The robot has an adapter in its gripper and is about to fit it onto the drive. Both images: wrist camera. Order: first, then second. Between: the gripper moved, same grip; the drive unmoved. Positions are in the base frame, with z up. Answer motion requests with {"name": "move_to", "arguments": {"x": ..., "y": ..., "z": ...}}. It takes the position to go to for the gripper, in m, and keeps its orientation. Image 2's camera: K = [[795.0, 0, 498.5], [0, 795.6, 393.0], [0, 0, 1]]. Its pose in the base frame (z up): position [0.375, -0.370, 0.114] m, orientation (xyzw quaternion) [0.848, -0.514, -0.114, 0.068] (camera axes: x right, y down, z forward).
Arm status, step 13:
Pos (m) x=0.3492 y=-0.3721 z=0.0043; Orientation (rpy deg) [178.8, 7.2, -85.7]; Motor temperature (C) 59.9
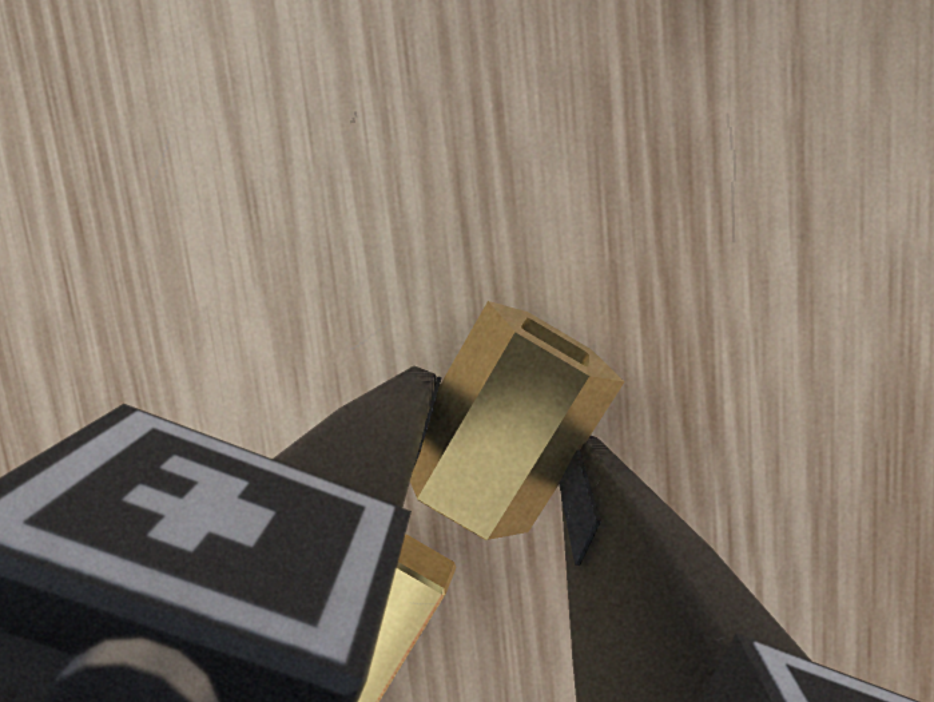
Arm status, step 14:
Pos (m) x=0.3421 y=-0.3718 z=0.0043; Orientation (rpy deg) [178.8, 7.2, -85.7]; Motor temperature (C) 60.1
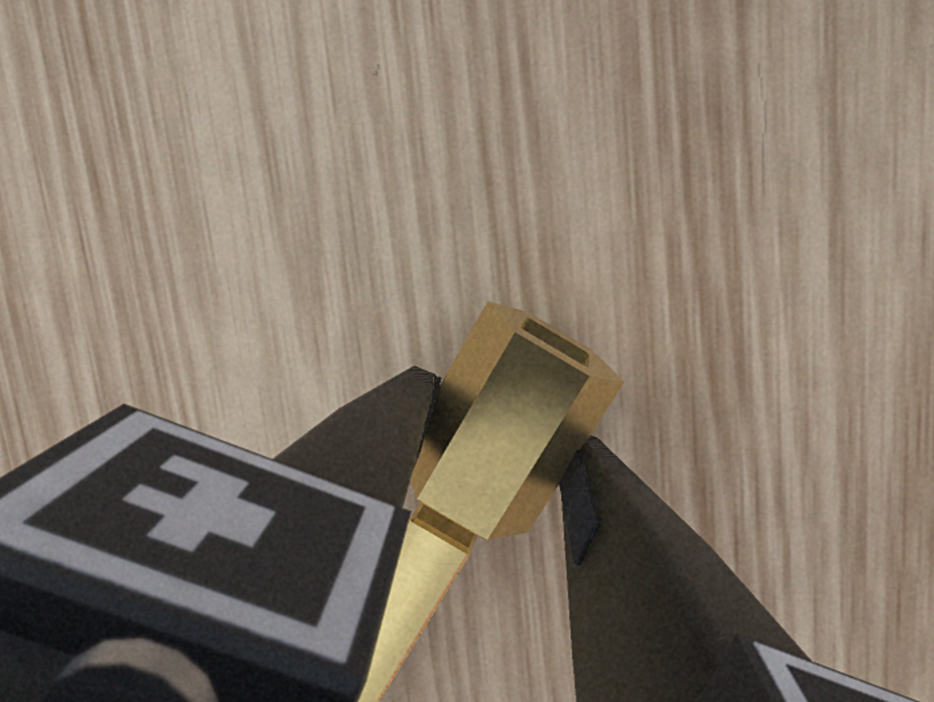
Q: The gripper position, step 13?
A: x=0.3492 y=-0.3721 z=0.0043

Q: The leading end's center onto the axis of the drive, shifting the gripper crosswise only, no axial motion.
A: {"name": "move_to", "arguments": {"x": 0.3421, "y": -0.3718, "z": 0.0043}}
